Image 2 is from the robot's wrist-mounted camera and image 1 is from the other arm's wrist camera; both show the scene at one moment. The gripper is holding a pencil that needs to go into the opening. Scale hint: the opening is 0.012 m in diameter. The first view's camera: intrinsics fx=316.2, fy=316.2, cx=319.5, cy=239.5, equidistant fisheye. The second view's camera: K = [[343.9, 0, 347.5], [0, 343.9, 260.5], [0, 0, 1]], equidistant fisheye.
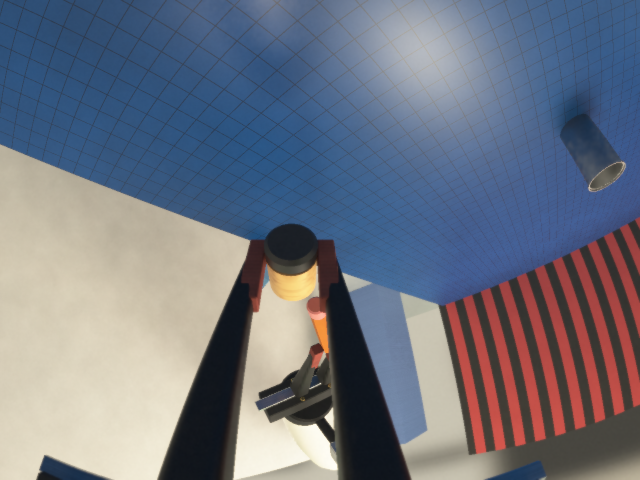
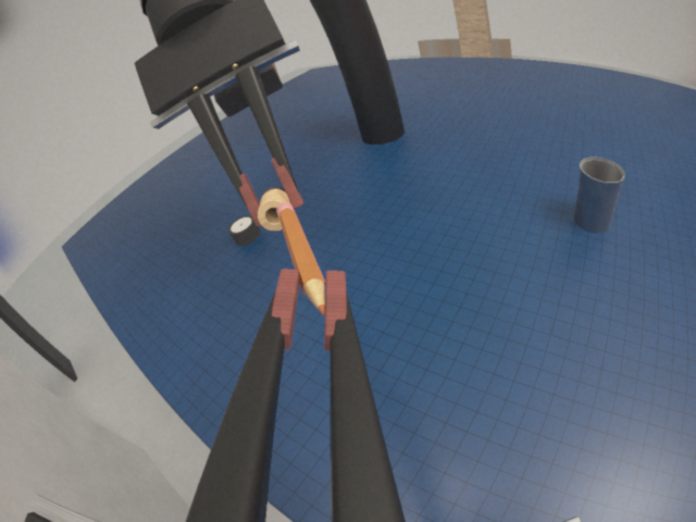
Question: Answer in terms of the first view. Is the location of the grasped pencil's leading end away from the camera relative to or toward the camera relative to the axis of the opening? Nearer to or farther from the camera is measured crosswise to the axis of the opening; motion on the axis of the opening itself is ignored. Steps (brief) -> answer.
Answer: The first view: leading end at (315, 304), opening at (292, 281)
The second view: leading end at (284, 208), opening at (274, 215)
Let g be the gap along the axis, d the offset away from the first view's camera, and s the offset to the right in the first view
s ≈ 11.8 mm
In the first view it looks 13.3 mm out along the axis: 0.52 g - 0.85 d + 0.06 s = 13.3
In the second view it looks -5.3 mm out along the axis: 0.39 g + 0.75 d - 0.54 s = -5.3
Solving: g = 14.4 mm, d = -6.0 mm
So: Toward

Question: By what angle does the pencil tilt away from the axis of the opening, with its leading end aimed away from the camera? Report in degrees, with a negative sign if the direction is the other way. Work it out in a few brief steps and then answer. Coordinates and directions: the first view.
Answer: Leading end at (315, 304)
50 mm back along its center line: (323, 332)
If it were straight, that would be at (313, 338)
The difference has a component of 4.8 px away from the camera
At about 1.37 px/mm, that's 4.8 / 1.37 = 3.5 mm
Its rear end leans asin(3.5 / 50) = 4° that way, so its leading end points toward the camera
So: -4

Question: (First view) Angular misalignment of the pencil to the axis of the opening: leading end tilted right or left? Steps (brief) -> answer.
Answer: Leading end at (315, 304)
50 mm back along its center line: (323, 332)
If it were straight, that would be at (313, 338)
The difference has a component of 10.3 px right
At about 1.49 px/mm, that's 10.3 / 1.49 = 6.9 mm
Its rear end leans asin(6.9 / 50) = 8° that way, so its leading end points left
So: Left

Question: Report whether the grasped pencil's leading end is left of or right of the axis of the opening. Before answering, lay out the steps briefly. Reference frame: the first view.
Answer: Leading end at (315, 304), opening at (292, 281)
Gap along the axis ≈ 14.3 mm
Pushed straight in, it lands at (316, 291)
Its miss has a component of 23.8 px right
Scale that way ≈ 2.02 px/mm
Offset = 23.8 / 2.02 = 11.8 mm
So: Right
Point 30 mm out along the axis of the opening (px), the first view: (294, 307)
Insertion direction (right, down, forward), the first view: [0.04, -0.62, -0.78]
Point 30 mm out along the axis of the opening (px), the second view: (271, 235)
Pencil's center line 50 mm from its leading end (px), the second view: (297, 244)
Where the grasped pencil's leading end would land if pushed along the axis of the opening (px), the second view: (285, 201)
